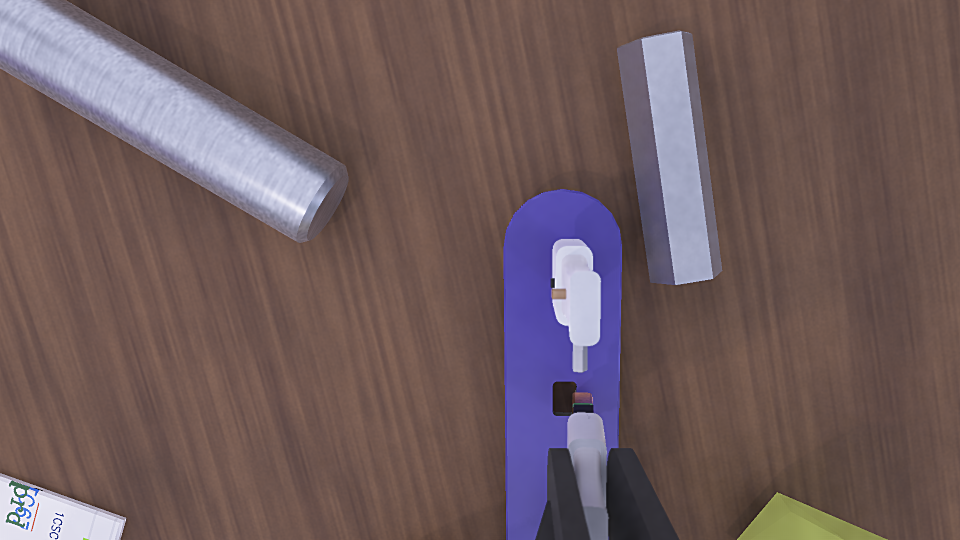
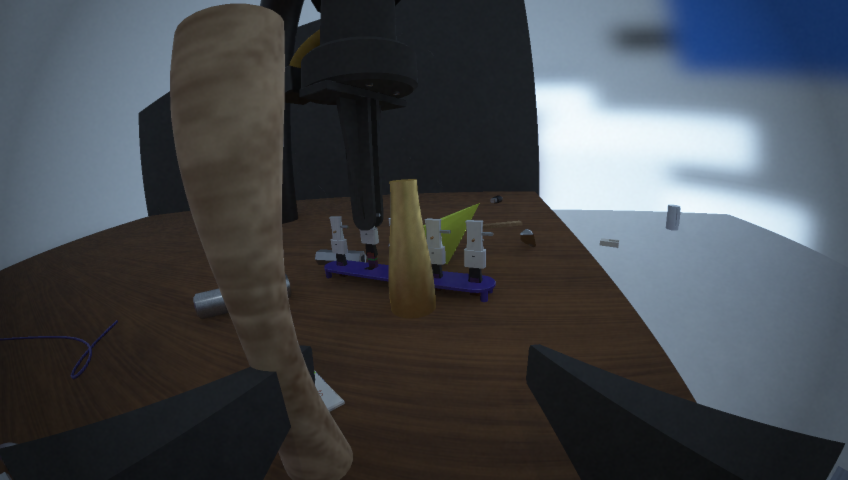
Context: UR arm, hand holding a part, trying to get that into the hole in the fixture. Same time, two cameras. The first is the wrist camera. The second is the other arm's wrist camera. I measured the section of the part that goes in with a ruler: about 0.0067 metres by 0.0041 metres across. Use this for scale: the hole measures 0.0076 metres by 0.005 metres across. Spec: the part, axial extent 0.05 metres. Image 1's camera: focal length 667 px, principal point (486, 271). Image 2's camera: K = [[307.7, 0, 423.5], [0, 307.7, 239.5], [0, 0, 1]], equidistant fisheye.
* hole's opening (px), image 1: (564, 398)
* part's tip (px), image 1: (581, 407)
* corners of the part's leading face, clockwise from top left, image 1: (572, 391), (592, 392), (591, 422), (572, 421)
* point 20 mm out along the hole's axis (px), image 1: (572, 437)
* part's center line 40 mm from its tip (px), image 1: (588, 506)
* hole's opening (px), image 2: (369, 268)
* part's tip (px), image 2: (373, 266)
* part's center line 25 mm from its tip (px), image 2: (369, 236)
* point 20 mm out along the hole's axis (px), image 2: (366, 243)
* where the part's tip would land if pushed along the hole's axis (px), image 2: (373, 267)
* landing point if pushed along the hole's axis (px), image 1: (581, 406)

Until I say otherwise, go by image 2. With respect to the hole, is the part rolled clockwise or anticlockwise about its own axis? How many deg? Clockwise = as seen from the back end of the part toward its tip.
0 degrees

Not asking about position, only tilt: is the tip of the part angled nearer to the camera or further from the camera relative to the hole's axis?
further

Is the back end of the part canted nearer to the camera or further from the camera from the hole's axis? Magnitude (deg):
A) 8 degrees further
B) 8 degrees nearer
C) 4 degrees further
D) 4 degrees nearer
D

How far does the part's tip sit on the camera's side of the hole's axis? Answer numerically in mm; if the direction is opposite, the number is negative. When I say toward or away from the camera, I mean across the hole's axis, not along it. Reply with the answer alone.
-1.9

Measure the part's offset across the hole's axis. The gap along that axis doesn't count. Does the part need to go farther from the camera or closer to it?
Closer to the camera, by 1.9 mm.

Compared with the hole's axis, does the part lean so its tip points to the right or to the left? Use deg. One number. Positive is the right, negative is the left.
+1

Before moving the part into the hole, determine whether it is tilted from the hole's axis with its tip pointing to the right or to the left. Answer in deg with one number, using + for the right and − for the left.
+1
